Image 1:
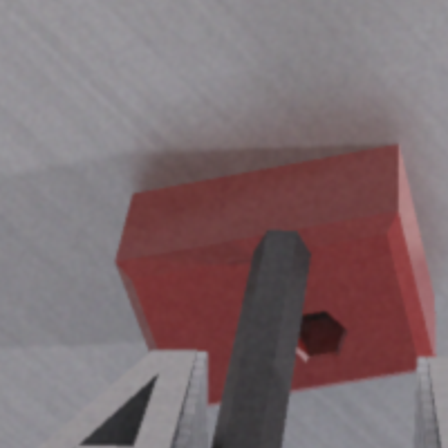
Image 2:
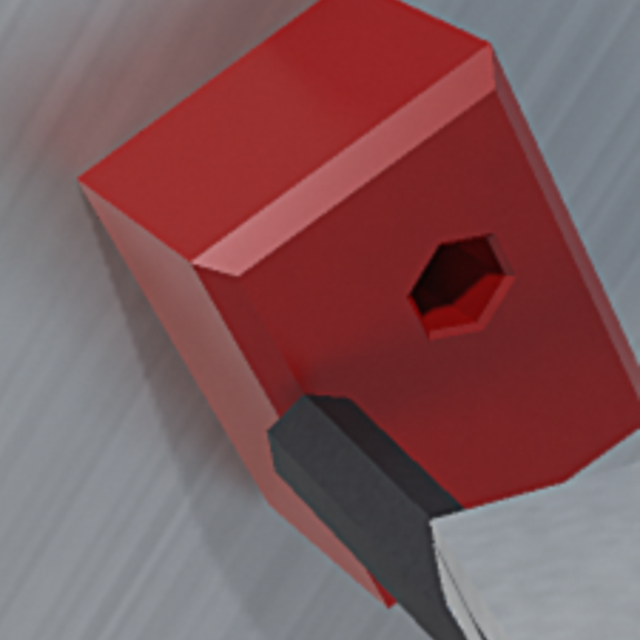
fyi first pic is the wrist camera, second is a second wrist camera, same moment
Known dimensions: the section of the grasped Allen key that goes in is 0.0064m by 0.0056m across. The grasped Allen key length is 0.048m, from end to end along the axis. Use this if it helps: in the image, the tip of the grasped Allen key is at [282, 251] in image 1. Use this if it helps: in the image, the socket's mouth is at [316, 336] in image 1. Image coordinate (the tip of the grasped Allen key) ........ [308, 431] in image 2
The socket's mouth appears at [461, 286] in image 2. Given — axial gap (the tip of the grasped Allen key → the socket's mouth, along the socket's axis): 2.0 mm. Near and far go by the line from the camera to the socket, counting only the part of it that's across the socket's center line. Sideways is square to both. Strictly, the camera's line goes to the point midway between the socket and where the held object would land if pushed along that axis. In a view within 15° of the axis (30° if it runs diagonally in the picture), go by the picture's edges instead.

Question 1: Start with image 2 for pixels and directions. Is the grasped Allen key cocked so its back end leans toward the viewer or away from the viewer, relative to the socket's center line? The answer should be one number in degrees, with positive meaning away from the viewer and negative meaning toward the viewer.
-1
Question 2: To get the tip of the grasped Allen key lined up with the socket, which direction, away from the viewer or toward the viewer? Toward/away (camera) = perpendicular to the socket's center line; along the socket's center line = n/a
away
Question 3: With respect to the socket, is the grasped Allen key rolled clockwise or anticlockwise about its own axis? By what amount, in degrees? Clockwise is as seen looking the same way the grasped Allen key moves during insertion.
14° clockwise
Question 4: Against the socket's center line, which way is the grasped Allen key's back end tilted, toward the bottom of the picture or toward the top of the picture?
down
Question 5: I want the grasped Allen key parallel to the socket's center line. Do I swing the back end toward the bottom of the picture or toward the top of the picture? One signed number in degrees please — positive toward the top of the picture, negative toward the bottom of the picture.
+5
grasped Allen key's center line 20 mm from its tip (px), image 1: [265, 345]
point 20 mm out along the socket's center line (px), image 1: [308, 444]
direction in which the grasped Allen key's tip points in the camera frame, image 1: [0.05, -0.58, 0.81]
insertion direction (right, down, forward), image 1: [0.02, -0.64, 0.77]
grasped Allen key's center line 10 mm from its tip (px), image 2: [391, 514]
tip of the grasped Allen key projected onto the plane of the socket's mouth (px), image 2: [291, 417]
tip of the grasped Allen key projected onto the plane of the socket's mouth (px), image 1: [283, 241]
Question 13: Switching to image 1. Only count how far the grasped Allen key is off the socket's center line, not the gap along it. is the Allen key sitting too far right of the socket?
no
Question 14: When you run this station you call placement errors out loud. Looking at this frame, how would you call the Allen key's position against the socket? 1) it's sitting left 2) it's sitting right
1
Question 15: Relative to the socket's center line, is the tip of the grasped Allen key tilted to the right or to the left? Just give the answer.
right
